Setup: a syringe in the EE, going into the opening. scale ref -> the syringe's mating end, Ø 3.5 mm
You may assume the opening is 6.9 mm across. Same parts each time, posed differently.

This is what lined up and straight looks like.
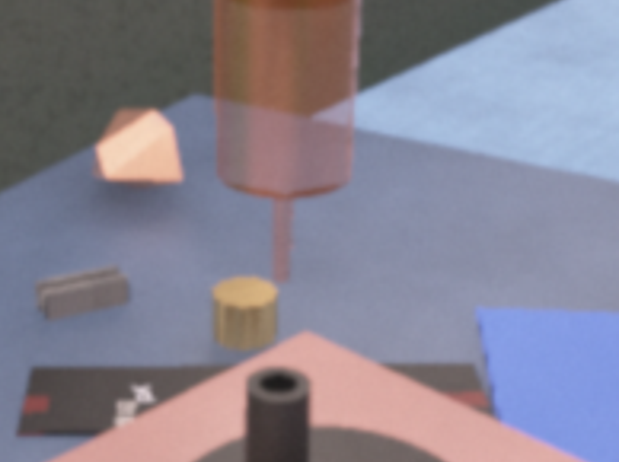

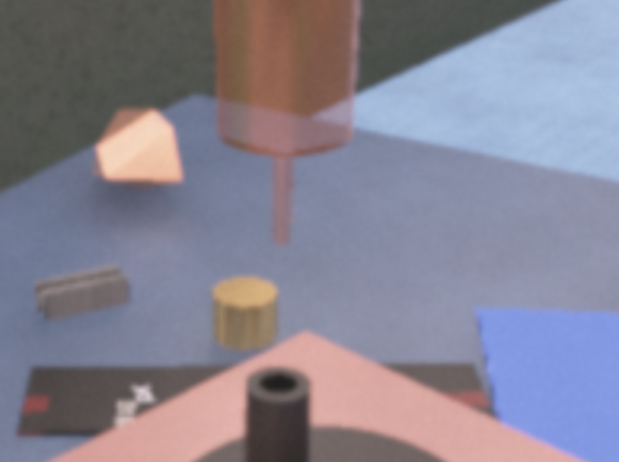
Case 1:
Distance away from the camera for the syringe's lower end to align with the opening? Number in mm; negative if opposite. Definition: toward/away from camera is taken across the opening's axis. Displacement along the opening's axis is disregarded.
-1.4
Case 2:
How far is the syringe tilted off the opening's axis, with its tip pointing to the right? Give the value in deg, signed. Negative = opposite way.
0
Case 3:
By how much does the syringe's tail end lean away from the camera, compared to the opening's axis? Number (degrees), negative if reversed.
0

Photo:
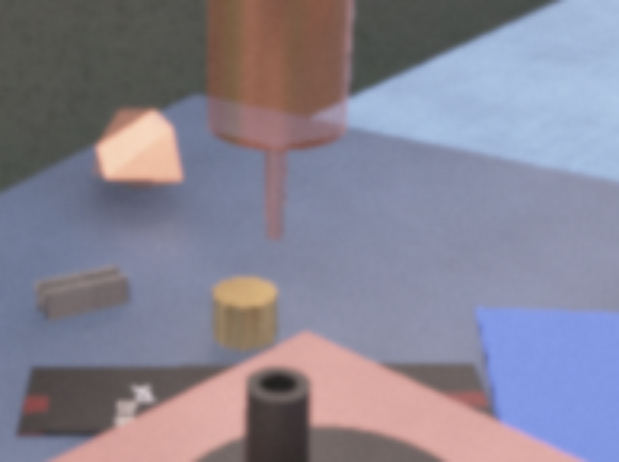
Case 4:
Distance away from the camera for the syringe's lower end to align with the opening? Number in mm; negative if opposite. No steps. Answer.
+0.6
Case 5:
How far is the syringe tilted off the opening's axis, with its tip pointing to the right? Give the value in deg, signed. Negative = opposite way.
0
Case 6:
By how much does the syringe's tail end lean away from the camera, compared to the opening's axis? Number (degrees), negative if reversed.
0
